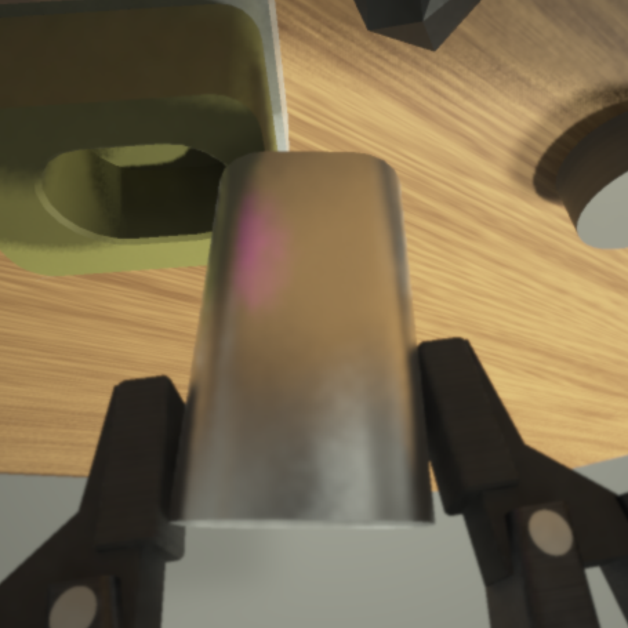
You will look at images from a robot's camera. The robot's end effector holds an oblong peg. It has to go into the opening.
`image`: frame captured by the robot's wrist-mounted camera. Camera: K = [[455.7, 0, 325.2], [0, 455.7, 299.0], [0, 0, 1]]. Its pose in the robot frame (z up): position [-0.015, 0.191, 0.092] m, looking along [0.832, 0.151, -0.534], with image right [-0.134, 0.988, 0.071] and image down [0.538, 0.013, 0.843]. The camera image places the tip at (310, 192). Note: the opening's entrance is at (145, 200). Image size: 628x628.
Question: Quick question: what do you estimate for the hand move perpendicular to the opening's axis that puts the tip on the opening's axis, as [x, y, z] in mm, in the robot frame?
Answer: [8.8, -32.7, 0.0]
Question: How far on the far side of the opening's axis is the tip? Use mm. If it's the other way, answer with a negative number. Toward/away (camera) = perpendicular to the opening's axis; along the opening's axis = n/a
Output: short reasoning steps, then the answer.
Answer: Tip at (310, 192), opening at (145, 200)
Gap along the axis ≈ 4.6 mm
Pushed straight in, it lands at (309, 175)
Its miss has a component of 43.1 px toward the camera
Scale that way ≈ 3.65 px/mm
Offset = 43.1 / 3.65 = 11.8 mm
Answer: -11.8
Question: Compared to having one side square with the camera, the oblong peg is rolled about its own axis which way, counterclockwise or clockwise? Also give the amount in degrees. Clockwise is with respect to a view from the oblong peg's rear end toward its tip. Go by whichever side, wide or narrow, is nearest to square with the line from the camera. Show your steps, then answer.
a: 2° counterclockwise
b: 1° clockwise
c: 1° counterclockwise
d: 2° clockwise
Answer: Across its tip, its midline runs from (222, 192) to (399, 193)
Square to the camera, that would run from (221, 189) to (398, 195)
So it's rolled about 2° counterclockwise
Answer: a
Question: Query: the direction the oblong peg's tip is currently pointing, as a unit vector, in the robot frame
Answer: [-0.07, 0.07, -1.00]
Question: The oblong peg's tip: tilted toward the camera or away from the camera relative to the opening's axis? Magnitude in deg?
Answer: 4° toward
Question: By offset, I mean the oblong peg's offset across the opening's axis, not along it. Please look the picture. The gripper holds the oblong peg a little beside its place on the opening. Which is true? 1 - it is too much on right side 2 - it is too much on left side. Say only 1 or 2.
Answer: 1
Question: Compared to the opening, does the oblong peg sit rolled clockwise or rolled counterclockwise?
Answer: clockwise
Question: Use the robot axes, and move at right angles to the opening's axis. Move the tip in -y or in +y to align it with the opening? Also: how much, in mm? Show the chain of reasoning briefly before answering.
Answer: Move right ≈ -31.8 mm, along [0.09, 1.00, 0.00]
Move away from the camera ≈ 11.8 mm, along [1.00, -0.09, 0.00]
y: -31.8 × 1.0 + 11.8 × -0.09 = -32.9 mm
Answer: 32.9 mm -y
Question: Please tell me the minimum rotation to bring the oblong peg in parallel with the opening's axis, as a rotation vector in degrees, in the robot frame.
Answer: [-4, -4, 0]
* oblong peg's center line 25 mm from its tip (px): (307, 306)
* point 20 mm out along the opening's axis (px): (129, 280)
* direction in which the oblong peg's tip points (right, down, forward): [0.00, -0.87, 0.49]
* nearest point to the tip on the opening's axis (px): (142, 217)
